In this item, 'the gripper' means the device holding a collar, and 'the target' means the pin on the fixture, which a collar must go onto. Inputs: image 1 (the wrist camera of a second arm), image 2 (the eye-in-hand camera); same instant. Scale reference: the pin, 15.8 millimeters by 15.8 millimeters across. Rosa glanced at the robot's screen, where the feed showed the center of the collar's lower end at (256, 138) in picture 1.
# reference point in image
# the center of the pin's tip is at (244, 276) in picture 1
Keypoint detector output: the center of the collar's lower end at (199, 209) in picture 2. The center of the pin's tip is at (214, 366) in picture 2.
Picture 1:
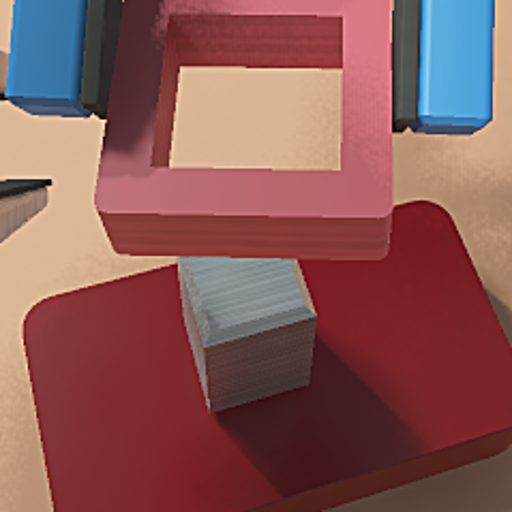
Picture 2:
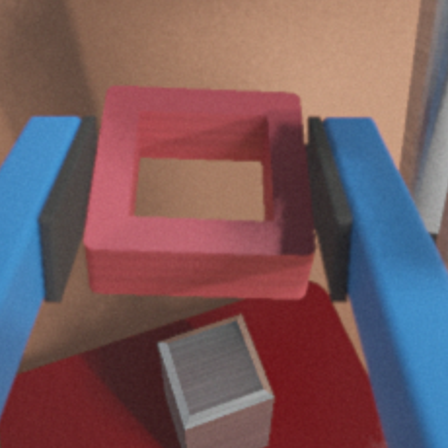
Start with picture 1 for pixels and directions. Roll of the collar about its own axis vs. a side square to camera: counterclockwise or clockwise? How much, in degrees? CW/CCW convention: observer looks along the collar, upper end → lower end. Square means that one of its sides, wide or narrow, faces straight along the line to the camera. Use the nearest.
clockwise, 9°
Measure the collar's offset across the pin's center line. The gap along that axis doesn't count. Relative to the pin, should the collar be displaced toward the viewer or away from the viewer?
Away from the viewer
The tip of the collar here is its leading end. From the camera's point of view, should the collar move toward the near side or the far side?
Toward the far side.
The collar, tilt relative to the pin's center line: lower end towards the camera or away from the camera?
away
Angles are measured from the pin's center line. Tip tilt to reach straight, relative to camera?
4° toward the camera.
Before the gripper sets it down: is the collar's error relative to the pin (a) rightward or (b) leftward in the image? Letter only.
a
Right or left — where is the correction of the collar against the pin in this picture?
Left
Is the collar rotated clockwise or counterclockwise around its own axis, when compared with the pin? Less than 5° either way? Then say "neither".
clockwise
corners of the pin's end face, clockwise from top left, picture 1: (186, 247), (276, 224), (304, 305), (210, 331)
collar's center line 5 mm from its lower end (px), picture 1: (253, 113)
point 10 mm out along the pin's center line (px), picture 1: (244, 241)
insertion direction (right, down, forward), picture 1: [-0.03, 0.60, 0.80]
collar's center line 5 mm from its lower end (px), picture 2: (201, 186)
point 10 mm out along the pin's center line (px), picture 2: (214, 341)
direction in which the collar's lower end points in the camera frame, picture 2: [-0.06, 0.73, 0.69]
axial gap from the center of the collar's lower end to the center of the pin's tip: 41.7 mm
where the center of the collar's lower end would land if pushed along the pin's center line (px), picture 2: (204, 339)
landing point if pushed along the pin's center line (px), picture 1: (255, 308)
